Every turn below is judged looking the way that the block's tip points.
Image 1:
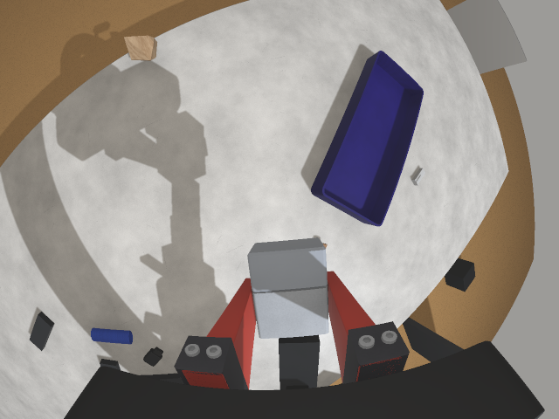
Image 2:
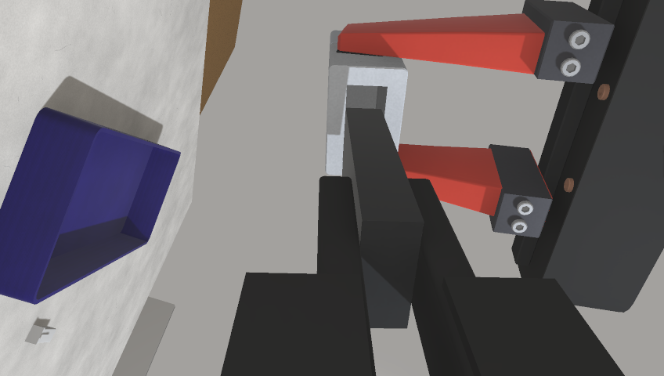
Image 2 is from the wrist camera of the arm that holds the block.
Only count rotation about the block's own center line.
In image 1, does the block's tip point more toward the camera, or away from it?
Toward
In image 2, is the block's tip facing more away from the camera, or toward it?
Away
